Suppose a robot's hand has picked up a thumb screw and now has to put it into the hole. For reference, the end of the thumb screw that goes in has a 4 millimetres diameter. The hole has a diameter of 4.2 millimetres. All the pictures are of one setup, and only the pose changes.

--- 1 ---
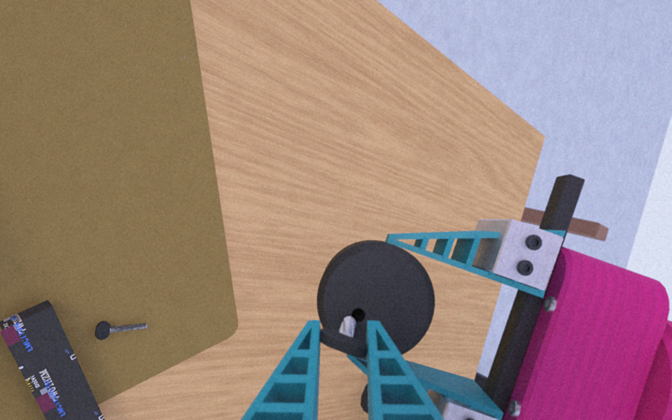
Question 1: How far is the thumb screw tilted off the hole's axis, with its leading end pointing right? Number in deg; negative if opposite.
3.4

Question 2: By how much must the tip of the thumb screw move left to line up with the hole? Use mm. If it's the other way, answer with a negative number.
-2.8

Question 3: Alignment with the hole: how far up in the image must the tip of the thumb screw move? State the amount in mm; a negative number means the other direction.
2.3

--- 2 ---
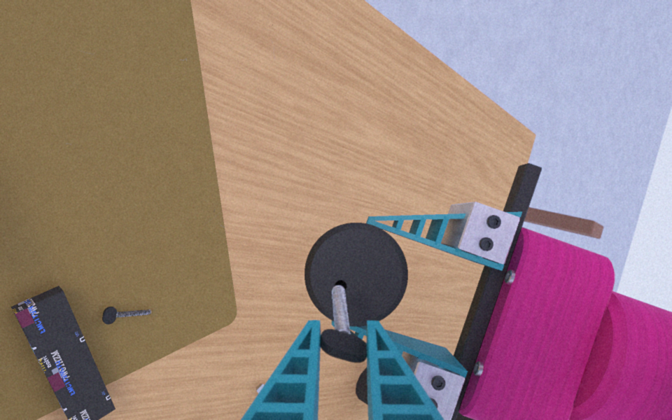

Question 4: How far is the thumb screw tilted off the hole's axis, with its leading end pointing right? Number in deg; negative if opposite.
-3.3

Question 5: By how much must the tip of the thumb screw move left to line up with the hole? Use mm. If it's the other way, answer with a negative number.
-0.6

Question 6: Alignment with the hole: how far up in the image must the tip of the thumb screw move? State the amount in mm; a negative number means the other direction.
-1.2

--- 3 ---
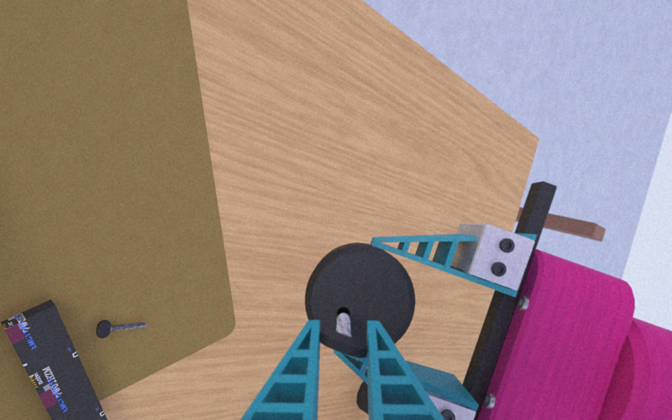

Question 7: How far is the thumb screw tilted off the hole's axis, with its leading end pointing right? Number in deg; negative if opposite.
0.0

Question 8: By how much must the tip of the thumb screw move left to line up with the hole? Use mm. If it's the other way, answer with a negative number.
0.0

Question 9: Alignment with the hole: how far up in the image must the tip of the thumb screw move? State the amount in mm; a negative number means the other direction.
0.0

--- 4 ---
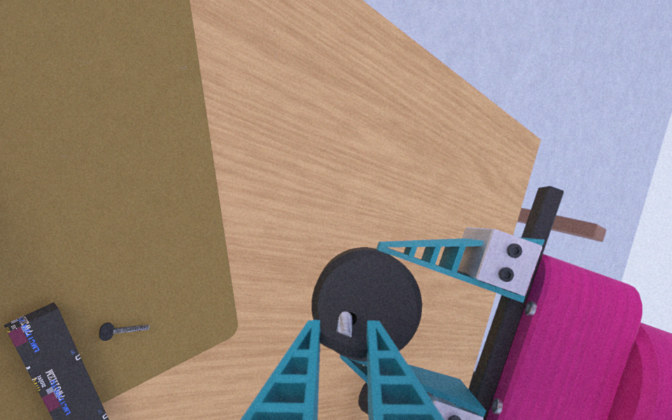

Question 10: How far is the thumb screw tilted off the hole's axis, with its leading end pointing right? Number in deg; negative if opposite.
1.2

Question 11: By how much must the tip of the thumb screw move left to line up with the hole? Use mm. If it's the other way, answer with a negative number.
-1.6

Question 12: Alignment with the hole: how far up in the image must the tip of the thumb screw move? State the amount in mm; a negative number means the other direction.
-2.1

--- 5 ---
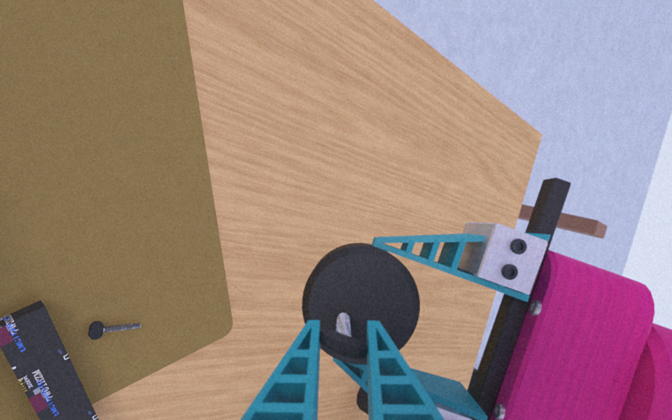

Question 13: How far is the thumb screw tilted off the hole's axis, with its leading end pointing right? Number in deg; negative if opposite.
0.0

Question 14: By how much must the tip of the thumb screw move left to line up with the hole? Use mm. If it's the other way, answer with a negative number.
0.1

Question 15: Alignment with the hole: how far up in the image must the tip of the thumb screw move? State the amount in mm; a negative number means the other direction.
0.0

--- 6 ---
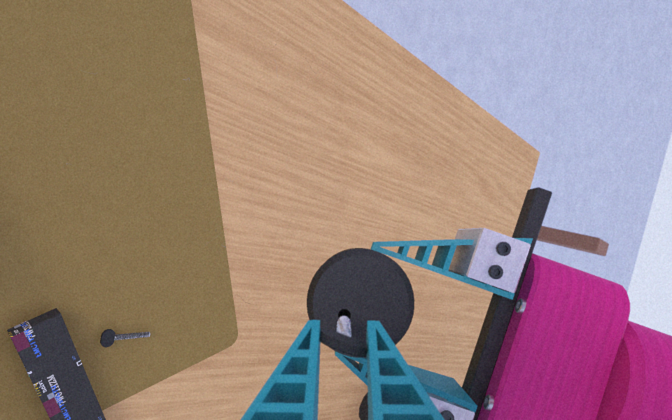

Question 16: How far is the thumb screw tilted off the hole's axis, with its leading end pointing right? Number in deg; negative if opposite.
0.0

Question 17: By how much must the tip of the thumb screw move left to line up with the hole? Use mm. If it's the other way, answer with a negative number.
0.0

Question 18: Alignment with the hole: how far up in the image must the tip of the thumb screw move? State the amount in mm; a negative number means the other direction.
0.0
